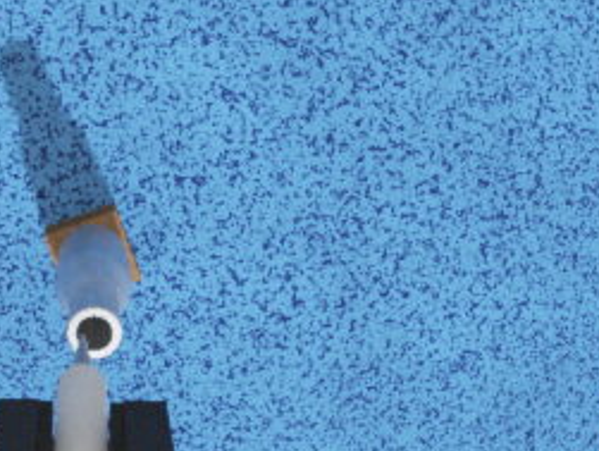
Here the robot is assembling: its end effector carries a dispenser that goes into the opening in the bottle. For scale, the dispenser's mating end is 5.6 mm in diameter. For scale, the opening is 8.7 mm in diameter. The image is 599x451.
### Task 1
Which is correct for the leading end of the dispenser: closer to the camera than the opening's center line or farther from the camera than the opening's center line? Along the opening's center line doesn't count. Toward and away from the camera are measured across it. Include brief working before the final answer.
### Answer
Tip at (82,336), opening at (94,333)
Gap along the axis ≈ 13.9 mm
Pushed straight in, it lands at (82,316)
Its miss has a component of 17.2 px closer to the camera
Scale that way ≈ 4.14 px/mm
Offset = 17.2 / 4.14 = 4.2 mm
Final answer: Closer

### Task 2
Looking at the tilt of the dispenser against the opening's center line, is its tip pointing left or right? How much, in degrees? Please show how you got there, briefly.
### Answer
Tip at (82,336)
50 mm back along its center line: (81,433)
If it were straight, that would be at (81,433)
The difference has a component of 0.0 px right
At about 5.97 px/mm, that's 0.0 / 5.97 = 0.0 mm
Its back end leans asin(0.0 / 50) = 0° that way
Final answer: 0°

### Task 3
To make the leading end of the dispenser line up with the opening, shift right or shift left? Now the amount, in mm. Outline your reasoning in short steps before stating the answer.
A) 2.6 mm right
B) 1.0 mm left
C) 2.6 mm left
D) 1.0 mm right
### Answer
Tip at (82,336), opening at (94,333)
Gap along the axis ≈ 13.9 mm
Pushed straight in, it lands at (82,316)
Its miss has a component of 11.3 px left
Scale that way ≈ 4.37 px/mm
Offset = 11.3 / 4.37 = 2.6 mm
Final answer: A
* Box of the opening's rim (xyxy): [75, 315, 113, 351]
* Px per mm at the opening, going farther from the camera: 4.1
